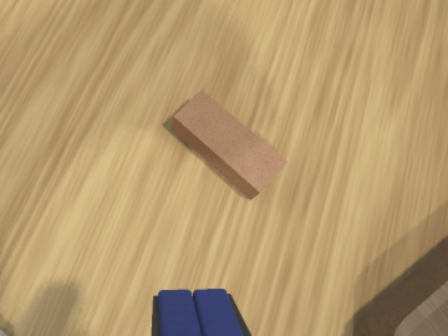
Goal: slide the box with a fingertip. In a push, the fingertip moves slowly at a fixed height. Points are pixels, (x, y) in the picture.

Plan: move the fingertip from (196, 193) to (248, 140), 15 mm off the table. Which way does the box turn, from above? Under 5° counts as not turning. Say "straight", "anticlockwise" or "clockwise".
anticlockwise
